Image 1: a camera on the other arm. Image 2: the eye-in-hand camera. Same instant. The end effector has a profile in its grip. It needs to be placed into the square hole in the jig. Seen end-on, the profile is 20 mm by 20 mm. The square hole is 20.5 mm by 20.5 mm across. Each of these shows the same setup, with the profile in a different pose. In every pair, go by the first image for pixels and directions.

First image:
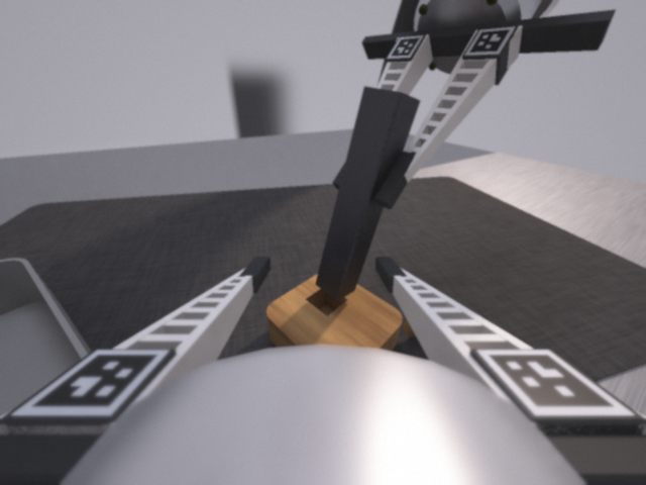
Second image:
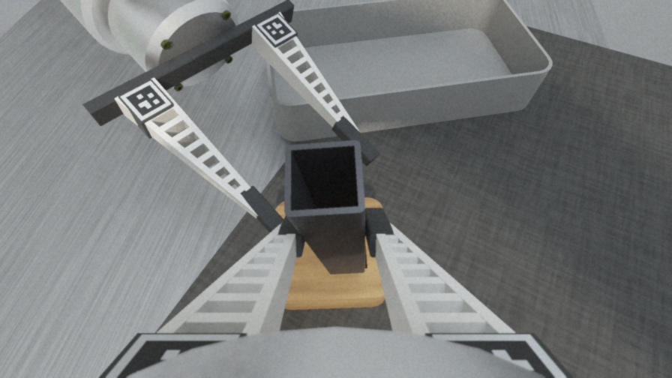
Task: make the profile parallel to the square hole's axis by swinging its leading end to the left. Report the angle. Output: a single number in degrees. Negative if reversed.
-10
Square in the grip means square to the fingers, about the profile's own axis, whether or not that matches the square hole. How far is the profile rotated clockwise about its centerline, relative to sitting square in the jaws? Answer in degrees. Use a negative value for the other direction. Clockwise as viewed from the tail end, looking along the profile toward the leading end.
-2
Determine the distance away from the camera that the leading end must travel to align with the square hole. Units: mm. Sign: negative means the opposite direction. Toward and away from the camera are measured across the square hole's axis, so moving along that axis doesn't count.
-2.8
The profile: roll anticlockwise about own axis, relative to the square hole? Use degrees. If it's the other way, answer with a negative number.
0
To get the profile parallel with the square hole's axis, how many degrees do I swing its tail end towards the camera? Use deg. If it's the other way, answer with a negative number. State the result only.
5

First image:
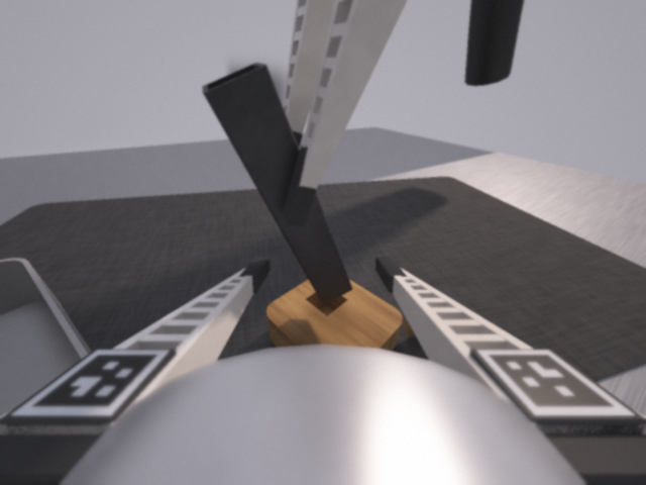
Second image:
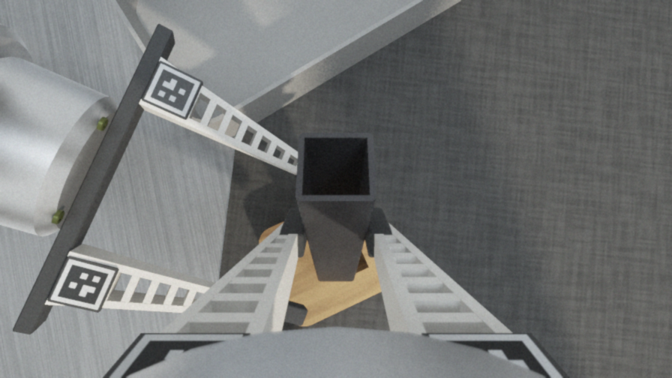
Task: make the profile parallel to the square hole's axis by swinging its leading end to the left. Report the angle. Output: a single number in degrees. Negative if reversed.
18
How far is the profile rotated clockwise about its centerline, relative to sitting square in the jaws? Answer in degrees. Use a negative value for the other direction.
0
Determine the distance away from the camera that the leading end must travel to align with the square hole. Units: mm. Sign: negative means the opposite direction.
7.6
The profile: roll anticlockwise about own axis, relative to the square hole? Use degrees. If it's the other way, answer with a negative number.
-25
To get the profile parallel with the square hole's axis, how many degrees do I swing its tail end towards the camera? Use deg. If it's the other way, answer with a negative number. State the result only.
-13

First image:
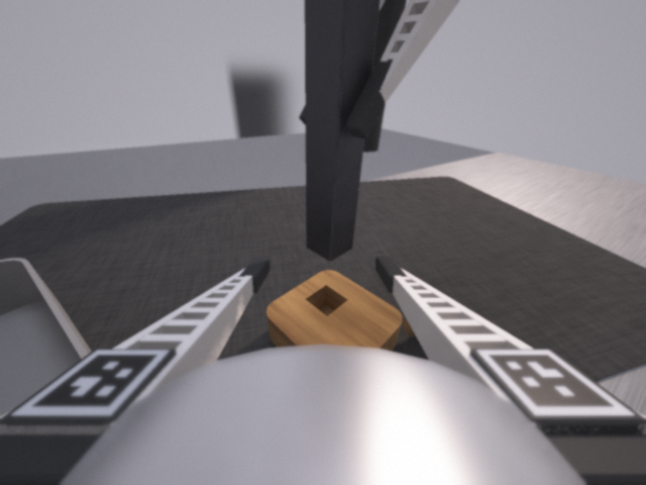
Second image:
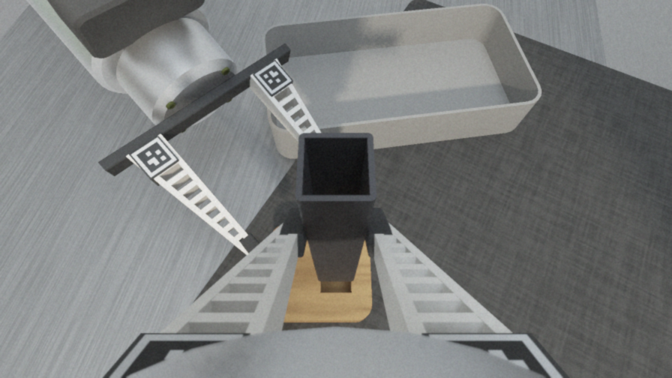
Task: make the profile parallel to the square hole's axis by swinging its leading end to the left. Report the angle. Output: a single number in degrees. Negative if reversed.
0
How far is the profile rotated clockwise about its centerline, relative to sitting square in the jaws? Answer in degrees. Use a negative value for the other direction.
0
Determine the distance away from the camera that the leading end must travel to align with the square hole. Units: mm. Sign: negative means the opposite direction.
0.0
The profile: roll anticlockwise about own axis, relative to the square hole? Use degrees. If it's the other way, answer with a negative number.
0
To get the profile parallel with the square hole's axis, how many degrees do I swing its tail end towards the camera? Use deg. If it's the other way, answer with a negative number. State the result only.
0

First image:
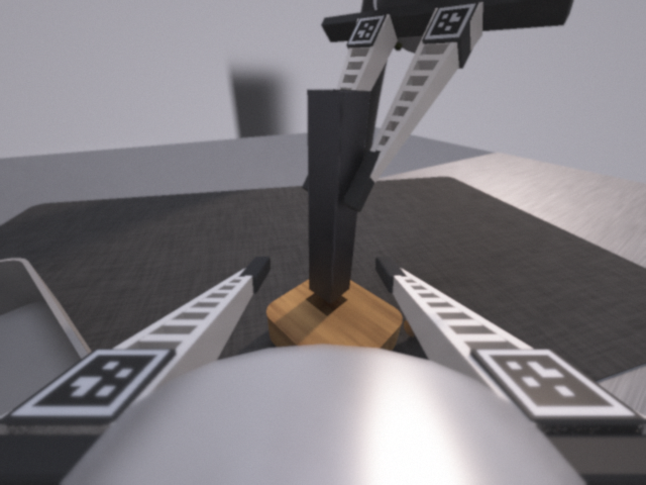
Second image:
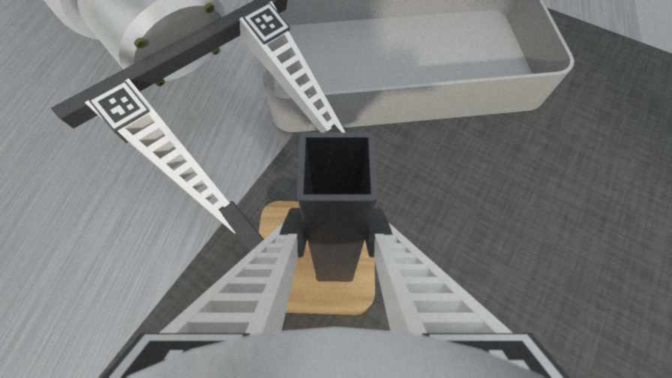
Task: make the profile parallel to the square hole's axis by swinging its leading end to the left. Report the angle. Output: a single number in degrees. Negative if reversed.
0
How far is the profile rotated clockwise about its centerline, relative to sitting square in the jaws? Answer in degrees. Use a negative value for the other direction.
0
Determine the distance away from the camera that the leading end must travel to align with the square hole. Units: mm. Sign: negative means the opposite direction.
-2.5
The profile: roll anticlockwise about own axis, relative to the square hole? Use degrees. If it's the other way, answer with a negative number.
2
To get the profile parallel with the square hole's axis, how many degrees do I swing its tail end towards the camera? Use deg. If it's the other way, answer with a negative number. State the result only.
0
